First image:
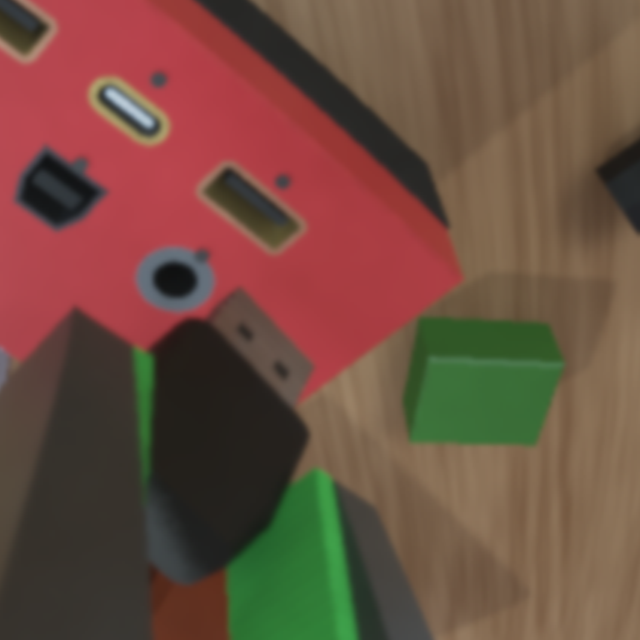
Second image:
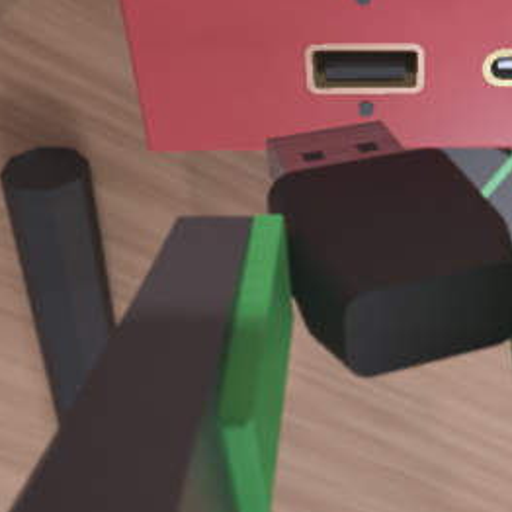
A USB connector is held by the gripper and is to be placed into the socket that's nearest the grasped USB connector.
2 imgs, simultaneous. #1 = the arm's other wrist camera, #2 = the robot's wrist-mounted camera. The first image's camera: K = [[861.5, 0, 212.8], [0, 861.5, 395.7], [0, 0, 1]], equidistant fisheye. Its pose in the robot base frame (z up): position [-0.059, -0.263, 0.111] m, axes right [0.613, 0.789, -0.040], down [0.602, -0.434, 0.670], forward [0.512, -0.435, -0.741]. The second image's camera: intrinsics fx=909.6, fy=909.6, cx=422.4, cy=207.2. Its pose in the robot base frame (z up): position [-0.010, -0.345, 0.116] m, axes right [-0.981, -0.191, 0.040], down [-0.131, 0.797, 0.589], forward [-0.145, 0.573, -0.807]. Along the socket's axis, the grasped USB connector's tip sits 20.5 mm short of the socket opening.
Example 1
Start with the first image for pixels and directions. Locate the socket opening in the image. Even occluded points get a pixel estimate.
(252, 208)
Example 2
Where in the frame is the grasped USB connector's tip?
(264, 336)
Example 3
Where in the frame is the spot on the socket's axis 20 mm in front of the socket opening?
(251, 303)
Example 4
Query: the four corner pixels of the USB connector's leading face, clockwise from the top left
(212, 306), (240, 283), (317, 365), (287, 386)
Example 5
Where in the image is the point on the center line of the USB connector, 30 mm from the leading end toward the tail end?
(153, 514)
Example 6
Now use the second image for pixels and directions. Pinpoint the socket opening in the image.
(365, 69)
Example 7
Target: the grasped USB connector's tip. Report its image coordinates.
(325, 148)
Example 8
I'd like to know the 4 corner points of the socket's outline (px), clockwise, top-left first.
(311, 50), (417, 49), (417, 87), (313, 88)
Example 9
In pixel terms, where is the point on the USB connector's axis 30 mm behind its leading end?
(434, 316)
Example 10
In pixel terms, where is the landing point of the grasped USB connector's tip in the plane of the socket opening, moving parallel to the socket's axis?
(333, 55)
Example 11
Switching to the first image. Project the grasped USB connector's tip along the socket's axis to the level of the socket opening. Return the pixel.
(263, 235)
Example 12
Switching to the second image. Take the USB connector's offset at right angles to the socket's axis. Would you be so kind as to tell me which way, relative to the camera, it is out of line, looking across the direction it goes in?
Toward the camera
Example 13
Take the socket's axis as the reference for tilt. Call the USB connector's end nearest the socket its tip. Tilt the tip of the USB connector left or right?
Right
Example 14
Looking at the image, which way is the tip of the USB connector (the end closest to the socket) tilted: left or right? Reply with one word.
left
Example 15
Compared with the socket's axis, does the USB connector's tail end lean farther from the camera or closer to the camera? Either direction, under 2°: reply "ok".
Closer
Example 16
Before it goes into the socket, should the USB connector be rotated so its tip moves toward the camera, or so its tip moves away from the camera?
It should be rotated so its tip moves toward the camera.
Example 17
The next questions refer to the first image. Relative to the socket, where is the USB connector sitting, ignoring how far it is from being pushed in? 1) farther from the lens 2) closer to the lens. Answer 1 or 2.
1
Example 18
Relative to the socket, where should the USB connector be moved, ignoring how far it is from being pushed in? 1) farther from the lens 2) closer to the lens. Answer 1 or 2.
2
